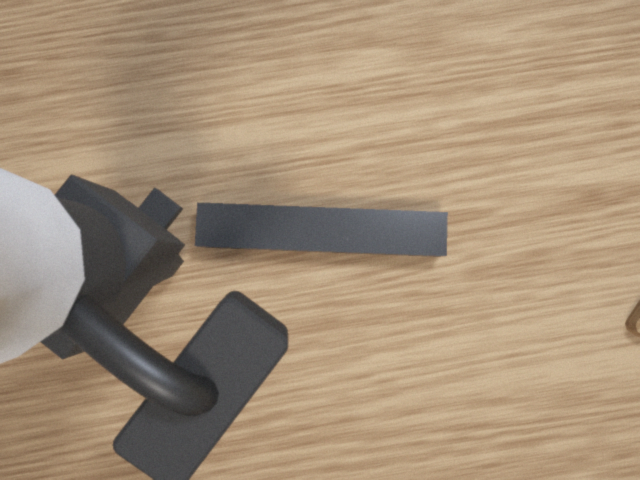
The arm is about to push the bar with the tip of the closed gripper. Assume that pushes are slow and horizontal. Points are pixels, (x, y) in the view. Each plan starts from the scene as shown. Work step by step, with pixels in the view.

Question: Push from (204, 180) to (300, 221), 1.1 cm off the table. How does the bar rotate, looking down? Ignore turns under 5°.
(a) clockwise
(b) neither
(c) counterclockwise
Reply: Center of mass: (321, 230)
The line of the push goes through the center of mass.
The fingertip meets that side 69° from head-on, so it slides along it, and the force ends up right of the center of mass.
That turns it counterclockwise.
Answer: c

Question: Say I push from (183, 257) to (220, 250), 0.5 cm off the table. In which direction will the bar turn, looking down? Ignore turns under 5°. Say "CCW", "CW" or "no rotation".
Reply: Center of mass: (321, 230)
The line of the push goes through the center of mass.
That leaves almost no lever to turn it.
Answer: no rotation

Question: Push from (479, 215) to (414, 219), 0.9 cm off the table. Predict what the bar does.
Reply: Center of mass: (321, 230)
Looking along the push, its line passes 0.4 cm right of the center of mass.
That leaves almost no lever to turn it.
Answer: It slides along with almost no turn.

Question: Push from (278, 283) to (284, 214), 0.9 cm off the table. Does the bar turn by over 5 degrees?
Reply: Center of mass: (321, 230)
Looking along the push, its line passes 2.8 cm left of the center of mass.
Pushing on the left turns it clockwise.
Answer: Yes.

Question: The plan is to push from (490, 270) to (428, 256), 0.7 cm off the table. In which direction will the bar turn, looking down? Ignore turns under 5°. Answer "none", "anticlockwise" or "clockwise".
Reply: Center of mass: (321, 230)
The line of the push goes through the center of mass.
That leaves almost no lever to turn it.
Answer: none
